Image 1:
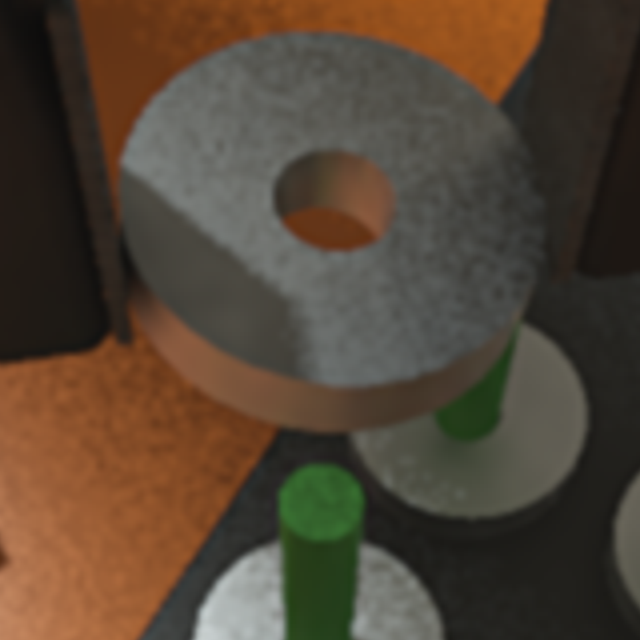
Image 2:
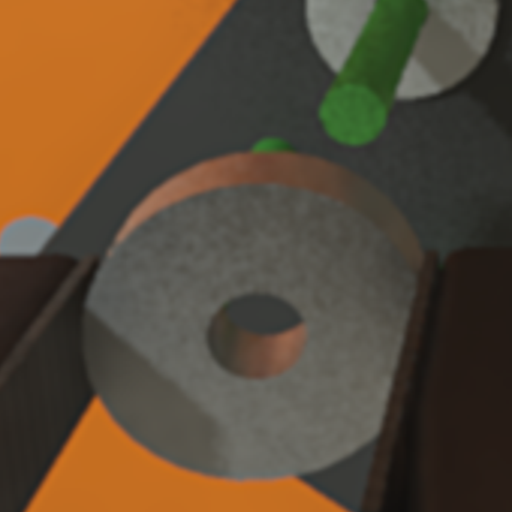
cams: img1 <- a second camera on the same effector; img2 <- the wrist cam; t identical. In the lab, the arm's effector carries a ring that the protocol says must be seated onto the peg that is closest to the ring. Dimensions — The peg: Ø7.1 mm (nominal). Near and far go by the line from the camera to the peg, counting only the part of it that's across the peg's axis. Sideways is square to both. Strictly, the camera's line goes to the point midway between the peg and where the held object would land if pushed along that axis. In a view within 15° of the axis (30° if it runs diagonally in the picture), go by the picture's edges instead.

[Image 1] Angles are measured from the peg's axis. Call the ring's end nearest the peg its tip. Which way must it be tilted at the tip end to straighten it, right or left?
right
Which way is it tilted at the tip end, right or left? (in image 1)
left
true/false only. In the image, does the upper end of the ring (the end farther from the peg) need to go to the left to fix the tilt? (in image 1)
true
